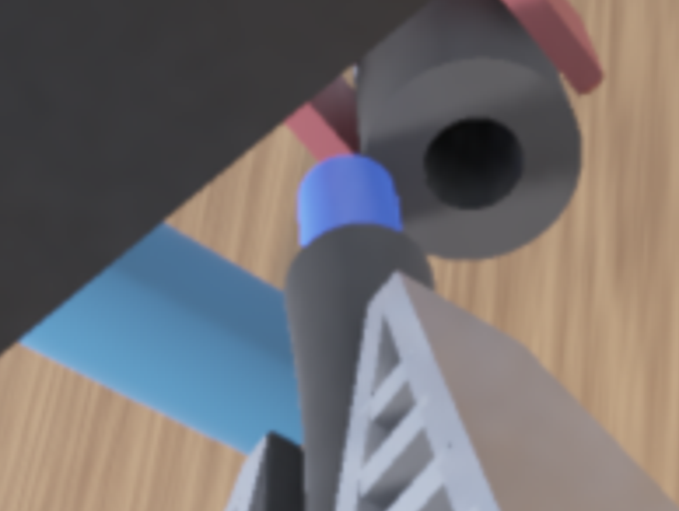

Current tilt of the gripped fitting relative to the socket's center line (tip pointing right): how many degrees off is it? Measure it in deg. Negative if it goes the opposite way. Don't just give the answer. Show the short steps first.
Tip at [346, 198]
20 mm back along its center line: [359, 292]
If it were straight, that would be at [354, 298]
The difference has a component of 6.1 px right
At about 10.91 px/mm, that's 6.1 / 10.91 = 0.6 mm
Its rear end leans asin(0.6 / 20) = 2° that way, so its tip points left
Answer: -2
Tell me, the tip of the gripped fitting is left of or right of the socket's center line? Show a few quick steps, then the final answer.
Tip at [346, 198], socket at [473, 164]
Gap along the axis ≈ 1.0 mm
Pushed straight in, it lands at [346, 193]
Its miss has a component of 130.0 px left
Scale that way ≈ 9.76 px/mm
Offset = 130.0 / 9.76 = 13.3 mm
Answer: left
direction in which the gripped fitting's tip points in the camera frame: [-0.06, -0.58, 0.81]
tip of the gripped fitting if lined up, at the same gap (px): [474, 168]
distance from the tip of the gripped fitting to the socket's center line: 13.3 mm
